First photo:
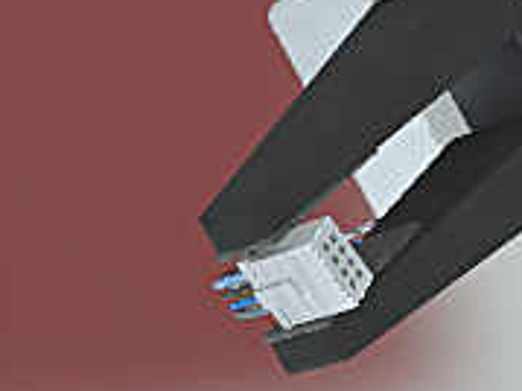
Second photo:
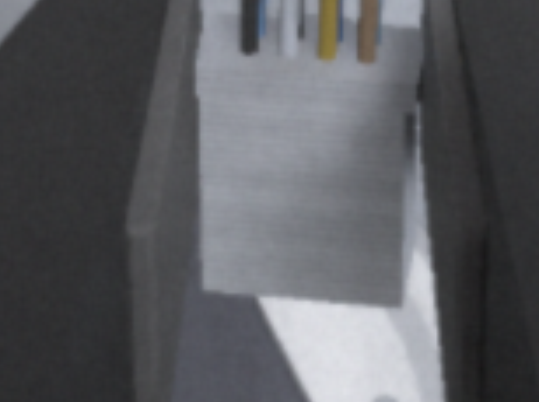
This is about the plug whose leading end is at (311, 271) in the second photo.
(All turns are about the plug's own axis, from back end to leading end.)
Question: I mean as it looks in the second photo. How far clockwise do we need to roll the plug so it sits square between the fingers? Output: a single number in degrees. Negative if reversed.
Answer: -9

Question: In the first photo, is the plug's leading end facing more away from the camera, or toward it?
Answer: Toward
